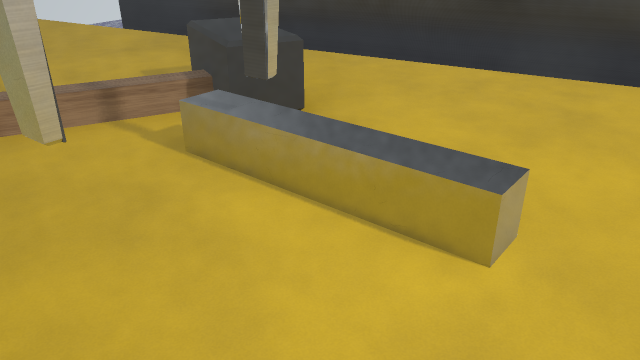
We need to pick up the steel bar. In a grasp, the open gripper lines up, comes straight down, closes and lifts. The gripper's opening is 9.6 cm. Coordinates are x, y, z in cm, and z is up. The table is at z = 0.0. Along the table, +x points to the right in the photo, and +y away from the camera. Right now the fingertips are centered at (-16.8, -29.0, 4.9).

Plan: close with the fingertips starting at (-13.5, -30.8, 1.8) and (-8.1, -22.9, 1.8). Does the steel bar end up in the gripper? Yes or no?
Yes
